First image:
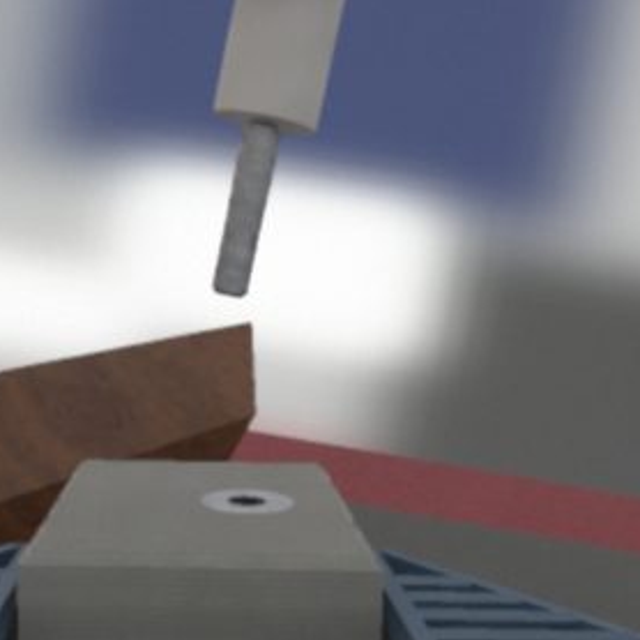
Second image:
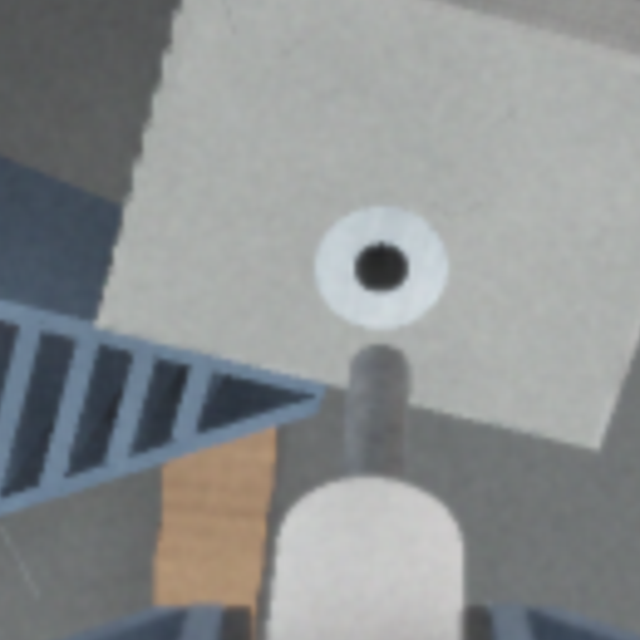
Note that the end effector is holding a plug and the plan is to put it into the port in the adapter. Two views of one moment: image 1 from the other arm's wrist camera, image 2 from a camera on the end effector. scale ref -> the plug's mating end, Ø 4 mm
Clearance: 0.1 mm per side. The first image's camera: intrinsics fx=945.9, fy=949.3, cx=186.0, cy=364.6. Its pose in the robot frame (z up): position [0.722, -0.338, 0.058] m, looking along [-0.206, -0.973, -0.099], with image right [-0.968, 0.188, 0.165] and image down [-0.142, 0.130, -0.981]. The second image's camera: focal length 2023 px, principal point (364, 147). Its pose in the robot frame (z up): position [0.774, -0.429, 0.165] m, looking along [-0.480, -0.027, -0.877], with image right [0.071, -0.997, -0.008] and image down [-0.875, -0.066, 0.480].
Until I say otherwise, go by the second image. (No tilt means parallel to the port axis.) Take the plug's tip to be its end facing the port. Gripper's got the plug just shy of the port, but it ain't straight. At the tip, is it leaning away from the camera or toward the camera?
Toward
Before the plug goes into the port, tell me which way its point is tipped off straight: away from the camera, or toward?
Toward
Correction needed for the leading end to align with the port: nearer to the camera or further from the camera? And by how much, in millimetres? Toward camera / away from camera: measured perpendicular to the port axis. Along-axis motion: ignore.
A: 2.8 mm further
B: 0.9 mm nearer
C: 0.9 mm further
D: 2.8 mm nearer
A
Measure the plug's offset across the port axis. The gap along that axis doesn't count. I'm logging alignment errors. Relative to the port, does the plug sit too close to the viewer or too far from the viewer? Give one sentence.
It sits too close to the viewer.
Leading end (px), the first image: (228, 296)
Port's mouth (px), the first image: (246, 501)
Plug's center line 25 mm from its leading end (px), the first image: (278, 52)
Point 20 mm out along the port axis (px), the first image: (250, 315)
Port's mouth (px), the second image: (381, 267)
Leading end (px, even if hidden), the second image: (380, 363)
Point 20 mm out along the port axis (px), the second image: (392, 387)
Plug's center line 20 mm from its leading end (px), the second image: (369, 573)
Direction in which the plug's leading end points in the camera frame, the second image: [0.04, -0.50, 0.86]
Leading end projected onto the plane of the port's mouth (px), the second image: (370, 234)
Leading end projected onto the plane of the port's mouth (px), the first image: (224, 504)
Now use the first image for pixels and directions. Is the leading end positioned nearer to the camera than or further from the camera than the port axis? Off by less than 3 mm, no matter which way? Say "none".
none
